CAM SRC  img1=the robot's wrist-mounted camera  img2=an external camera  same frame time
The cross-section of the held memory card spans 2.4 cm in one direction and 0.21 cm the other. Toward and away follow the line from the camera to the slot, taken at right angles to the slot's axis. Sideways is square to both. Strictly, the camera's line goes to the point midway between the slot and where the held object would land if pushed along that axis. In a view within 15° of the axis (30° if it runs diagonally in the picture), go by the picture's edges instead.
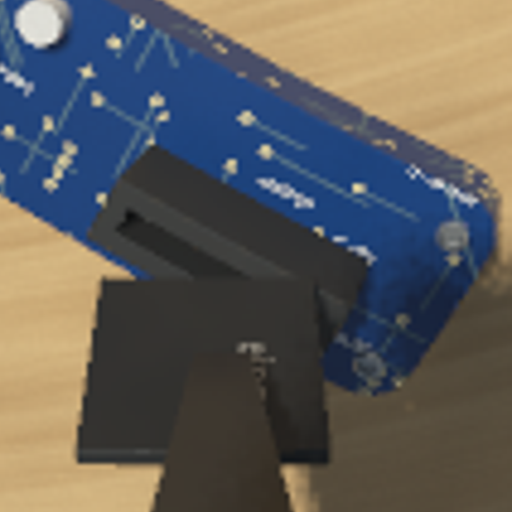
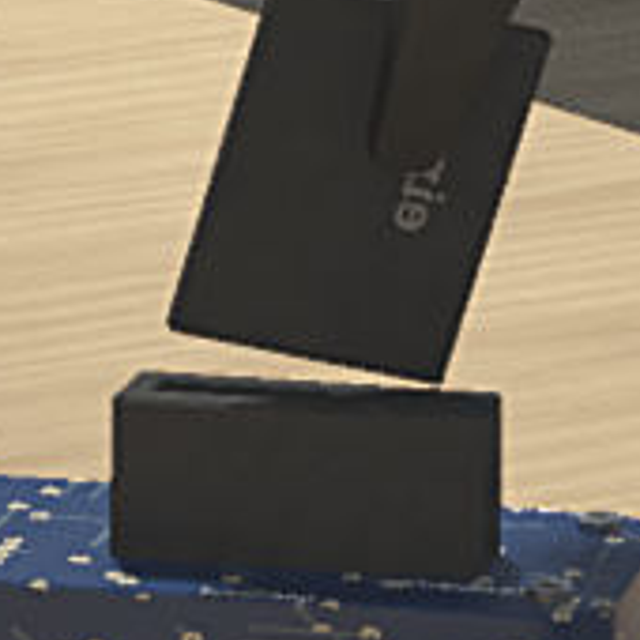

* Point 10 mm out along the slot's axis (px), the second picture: (308,277)
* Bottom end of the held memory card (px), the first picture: (206,284)
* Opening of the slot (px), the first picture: (216,275)
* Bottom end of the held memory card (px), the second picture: (304,356)
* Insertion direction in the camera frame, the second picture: [-0.03, 0.98, 0.21]
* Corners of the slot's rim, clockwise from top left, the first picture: (128,210), (319,315), (305,337), (115,232)
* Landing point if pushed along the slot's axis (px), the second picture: (303,393)
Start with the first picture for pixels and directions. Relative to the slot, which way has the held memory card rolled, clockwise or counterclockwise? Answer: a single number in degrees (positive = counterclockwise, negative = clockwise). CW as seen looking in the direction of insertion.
25.7
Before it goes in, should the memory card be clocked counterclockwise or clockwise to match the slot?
clockwise
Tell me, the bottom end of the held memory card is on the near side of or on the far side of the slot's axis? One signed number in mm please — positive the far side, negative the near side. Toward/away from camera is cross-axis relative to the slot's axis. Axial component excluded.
0.0
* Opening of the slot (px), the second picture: (307,393)
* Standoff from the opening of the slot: 3.2 mm
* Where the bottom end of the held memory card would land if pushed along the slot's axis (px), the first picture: (213,273)
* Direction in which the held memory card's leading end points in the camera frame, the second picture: [-0.31, 0.92, 0.25]
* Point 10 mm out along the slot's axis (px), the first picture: (192,310)
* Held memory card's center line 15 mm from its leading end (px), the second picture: (355,191)
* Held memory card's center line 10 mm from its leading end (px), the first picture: (205,333)
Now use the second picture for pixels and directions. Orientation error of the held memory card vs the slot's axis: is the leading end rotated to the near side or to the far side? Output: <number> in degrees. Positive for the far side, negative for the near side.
5.0
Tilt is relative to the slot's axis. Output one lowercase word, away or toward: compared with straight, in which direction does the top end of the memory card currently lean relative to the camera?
toward
